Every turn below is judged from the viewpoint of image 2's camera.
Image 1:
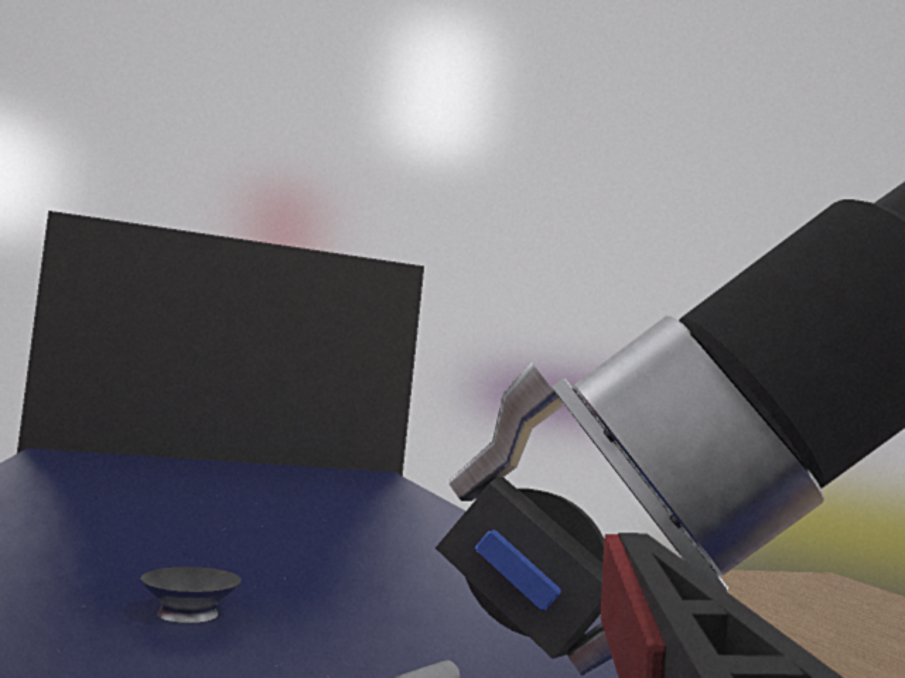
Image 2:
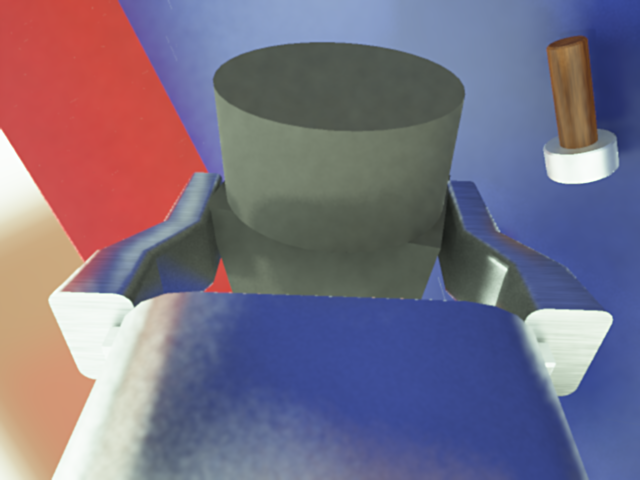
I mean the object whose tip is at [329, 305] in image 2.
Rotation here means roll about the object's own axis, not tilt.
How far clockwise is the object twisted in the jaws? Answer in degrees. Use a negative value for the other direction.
13.2
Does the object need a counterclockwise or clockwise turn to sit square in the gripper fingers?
counterclockwise
